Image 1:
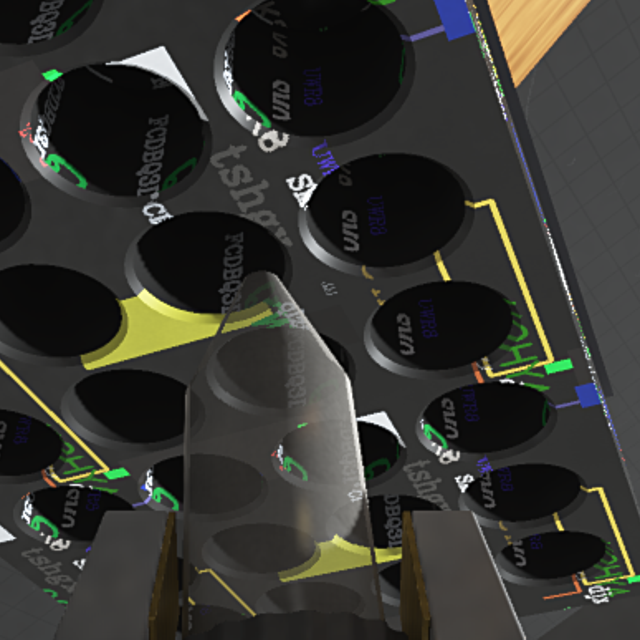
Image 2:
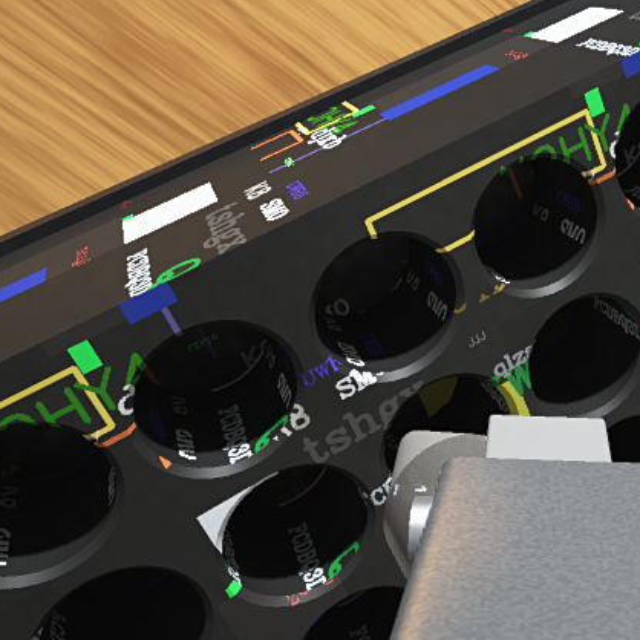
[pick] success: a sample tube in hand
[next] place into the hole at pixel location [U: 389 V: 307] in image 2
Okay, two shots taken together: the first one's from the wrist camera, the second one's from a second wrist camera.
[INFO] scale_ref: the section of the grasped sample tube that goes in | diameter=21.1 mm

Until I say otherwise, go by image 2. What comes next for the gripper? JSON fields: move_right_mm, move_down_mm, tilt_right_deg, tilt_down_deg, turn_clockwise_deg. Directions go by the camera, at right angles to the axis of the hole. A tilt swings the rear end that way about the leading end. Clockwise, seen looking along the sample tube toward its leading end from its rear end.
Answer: {"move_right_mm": 0.5, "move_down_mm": -19.0, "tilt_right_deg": 0, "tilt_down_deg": 4, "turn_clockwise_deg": 0}
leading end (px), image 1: (260, 283)
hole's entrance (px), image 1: (386, 218)
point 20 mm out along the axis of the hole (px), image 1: (399, 323)
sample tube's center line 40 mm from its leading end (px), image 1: (279, 560)
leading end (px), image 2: (414, 446)
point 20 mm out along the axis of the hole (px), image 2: (428, 356)
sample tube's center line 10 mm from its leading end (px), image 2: (435, 475)
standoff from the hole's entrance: 1.25 cm
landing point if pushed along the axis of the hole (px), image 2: (392, 410)
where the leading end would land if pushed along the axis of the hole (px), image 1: (261, 221)
